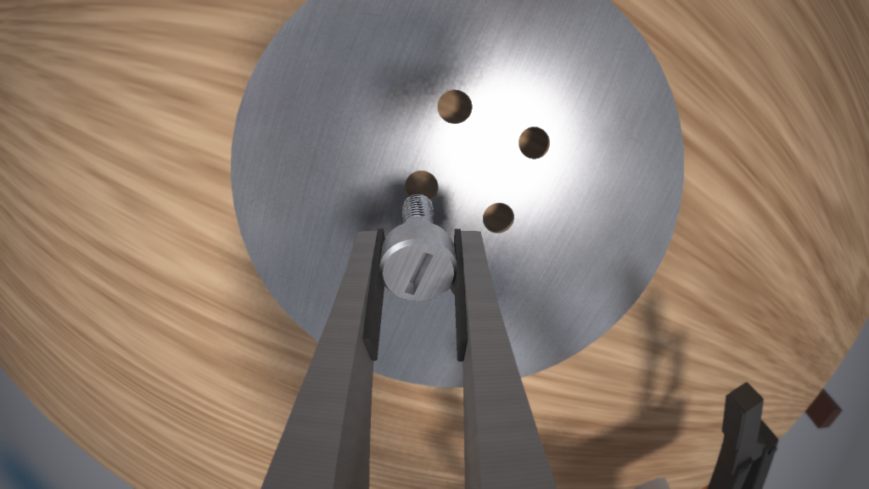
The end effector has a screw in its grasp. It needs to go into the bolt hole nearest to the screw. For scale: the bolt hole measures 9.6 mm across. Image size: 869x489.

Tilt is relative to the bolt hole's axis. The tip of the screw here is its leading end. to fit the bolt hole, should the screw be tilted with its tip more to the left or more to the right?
right
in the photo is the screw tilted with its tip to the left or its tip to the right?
left
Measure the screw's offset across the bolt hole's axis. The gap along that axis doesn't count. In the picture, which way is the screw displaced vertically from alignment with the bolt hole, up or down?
Down
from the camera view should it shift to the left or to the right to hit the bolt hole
to the right
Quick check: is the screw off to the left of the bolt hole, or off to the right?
It's off to the left.
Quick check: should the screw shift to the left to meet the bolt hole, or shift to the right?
It should shift to the right.
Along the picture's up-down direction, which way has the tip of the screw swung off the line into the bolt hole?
Upward
